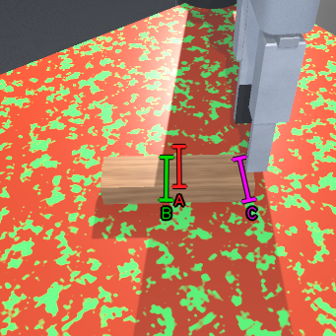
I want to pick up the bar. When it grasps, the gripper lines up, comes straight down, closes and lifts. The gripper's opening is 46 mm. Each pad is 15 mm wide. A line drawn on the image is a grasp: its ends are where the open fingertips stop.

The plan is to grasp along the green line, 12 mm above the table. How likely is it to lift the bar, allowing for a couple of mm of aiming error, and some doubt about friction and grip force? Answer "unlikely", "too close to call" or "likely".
likely
